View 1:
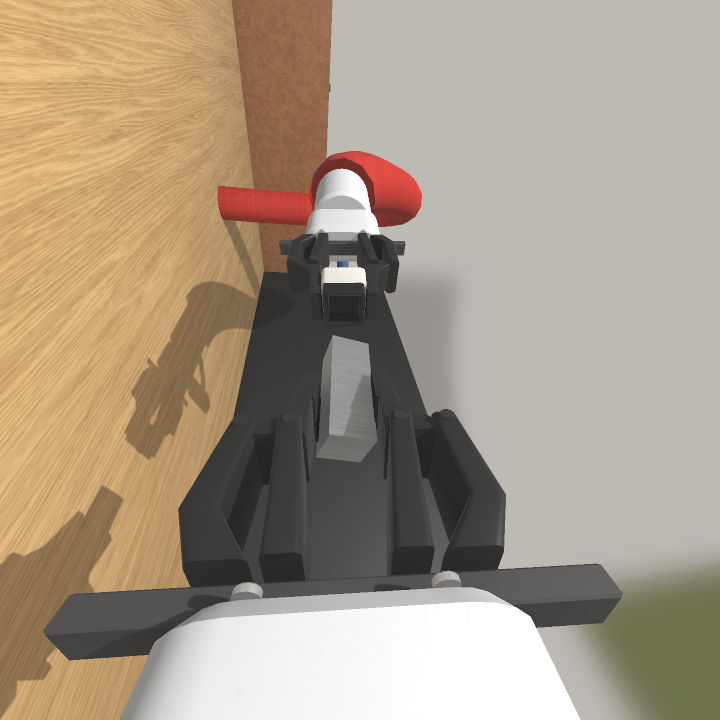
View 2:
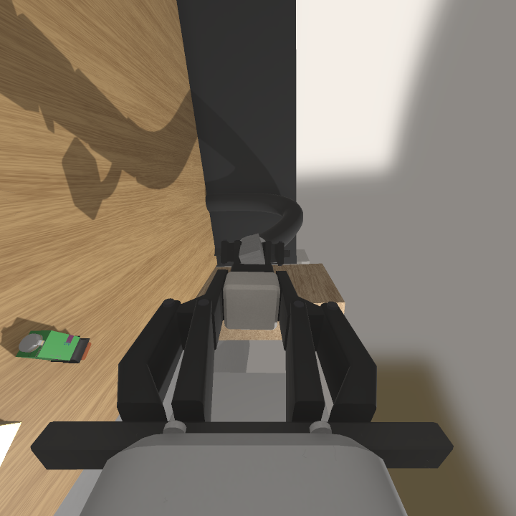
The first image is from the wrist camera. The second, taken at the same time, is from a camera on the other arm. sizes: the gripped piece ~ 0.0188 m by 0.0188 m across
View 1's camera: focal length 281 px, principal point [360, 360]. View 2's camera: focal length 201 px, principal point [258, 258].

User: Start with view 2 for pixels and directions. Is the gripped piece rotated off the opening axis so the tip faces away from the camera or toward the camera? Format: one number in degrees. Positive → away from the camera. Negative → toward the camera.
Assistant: -2

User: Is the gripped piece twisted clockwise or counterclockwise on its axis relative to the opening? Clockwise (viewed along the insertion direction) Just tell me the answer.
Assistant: Clockwise

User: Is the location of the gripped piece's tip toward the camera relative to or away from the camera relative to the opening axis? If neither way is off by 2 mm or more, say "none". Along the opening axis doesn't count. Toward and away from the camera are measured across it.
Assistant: Away

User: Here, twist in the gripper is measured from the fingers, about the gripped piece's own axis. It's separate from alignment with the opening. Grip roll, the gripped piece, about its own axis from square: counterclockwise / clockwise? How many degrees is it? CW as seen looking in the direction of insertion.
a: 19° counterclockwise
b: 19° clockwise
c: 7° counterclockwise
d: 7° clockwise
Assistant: b
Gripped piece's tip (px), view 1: [345, 352]
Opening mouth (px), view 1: [344, 310]
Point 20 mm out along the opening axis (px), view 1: [344, 331]
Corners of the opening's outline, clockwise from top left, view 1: [327, 298], [360, 297], [359, 322], [329, 322]
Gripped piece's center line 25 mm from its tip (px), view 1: [345, 390]
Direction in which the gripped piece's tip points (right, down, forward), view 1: [-0.04, -0.72, 0.70]
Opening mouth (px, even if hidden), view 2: [251, 282]
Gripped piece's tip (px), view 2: [252, 262]
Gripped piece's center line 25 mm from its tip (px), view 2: [252, 252]
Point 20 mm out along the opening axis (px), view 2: [252, 268]
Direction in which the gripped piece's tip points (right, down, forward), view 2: [0.02, 0.37, -0.93]
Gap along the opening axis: 42.1 mm
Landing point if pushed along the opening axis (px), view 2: [251, 289]
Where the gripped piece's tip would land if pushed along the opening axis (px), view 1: [344, 303]
